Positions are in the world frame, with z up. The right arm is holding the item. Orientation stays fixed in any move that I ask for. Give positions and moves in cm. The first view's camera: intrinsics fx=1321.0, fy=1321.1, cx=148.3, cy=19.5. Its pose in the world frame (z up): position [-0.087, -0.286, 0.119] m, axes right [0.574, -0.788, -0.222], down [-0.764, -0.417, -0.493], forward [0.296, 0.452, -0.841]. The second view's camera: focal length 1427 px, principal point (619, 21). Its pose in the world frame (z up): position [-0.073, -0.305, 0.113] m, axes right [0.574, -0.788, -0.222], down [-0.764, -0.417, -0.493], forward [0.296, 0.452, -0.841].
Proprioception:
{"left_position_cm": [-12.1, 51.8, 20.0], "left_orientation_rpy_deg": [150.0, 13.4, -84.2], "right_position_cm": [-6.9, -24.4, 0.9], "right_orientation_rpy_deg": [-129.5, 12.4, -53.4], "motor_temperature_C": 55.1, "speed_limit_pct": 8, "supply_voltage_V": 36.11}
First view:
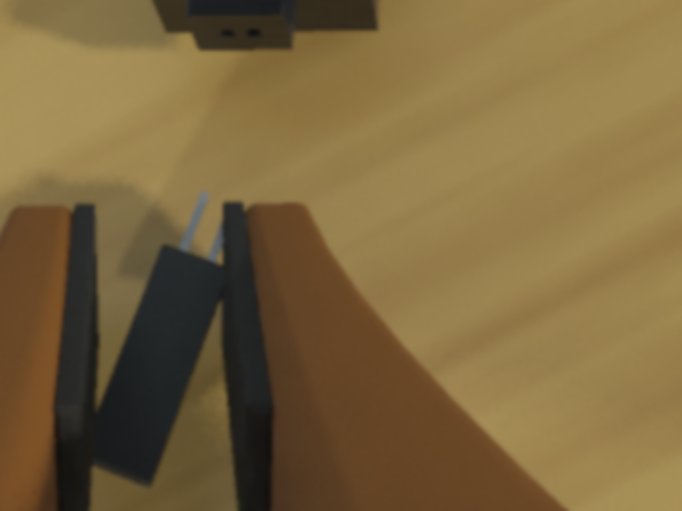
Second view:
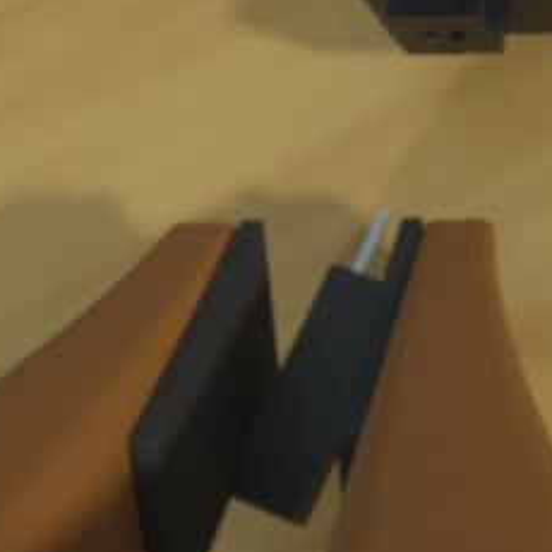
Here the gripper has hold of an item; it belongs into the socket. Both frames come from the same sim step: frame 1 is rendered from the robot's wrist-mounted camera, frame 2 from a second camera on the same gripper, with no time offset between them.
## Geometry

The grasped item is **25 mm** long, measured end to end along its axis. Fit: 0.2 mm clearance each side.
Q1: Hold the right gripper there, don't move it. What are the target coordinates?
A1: [-6.9, -24.4, 0.9]

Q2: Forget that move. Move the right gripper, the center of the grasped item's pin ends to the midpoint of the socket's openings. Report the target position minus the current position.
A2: [1.5, 0.8, 0.0]
